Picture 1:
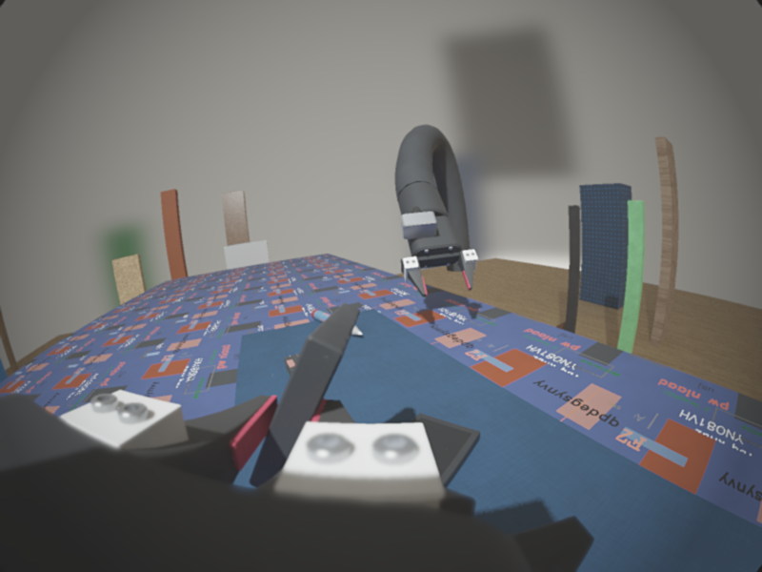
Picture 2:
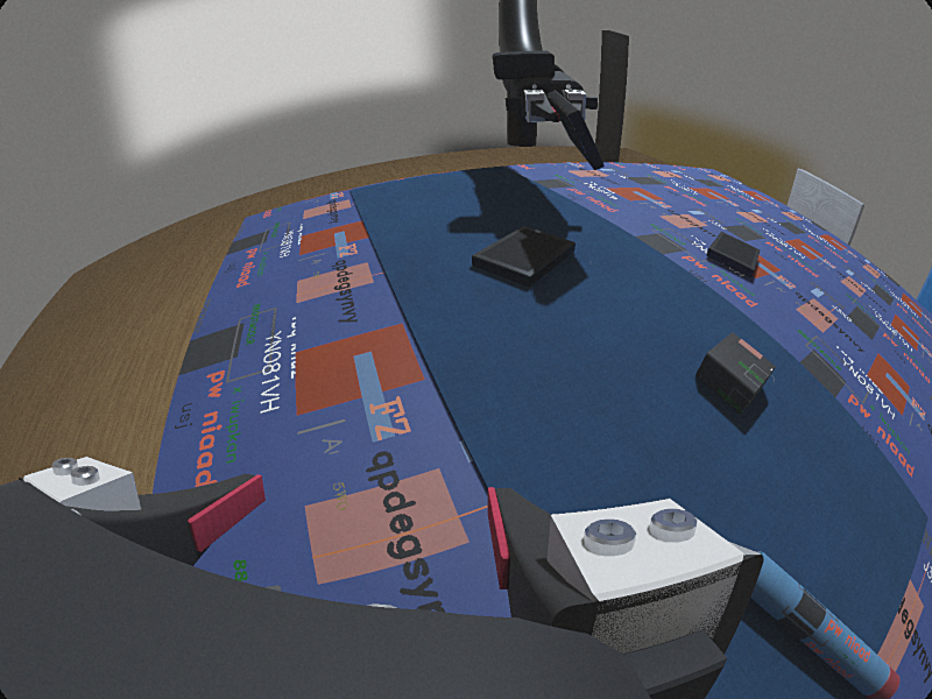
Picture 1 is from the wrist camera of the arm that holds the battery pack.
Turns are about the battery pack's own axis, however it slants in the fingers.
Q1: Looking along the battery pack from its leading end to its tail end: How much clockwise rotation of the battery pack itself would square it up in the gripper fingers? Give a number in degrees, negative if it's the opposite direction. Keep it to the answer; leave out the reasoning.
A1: 26
